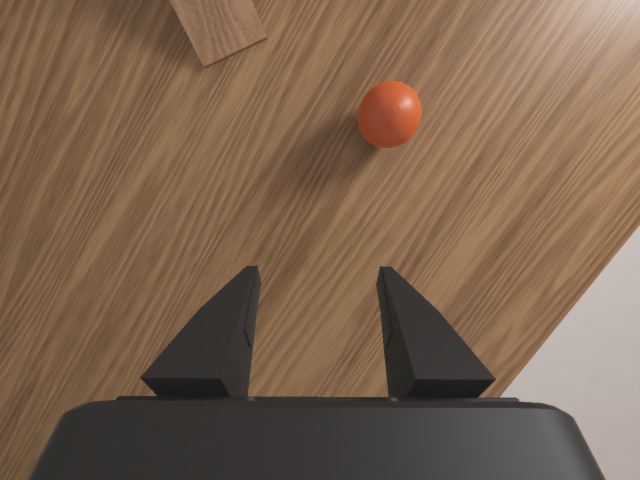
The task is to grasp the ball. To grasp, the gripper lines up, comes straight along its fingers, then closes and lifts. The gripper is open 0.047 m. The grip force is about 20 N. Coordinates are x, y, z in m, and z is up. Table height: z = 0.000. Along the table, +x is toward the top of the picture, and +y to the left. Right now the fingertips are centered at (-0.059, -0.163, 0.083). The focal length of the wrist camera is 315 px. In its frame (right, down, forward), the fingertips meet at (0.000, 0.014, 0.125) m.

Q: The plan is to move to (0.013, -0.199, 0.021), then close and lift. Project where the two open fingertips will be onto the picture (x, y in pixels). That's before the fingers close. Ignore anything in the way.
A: (340, 118) and (425, 119)

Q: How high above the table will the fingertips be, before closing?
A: 0.021 m

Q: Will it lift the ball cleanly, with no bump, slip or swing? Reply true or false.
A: true
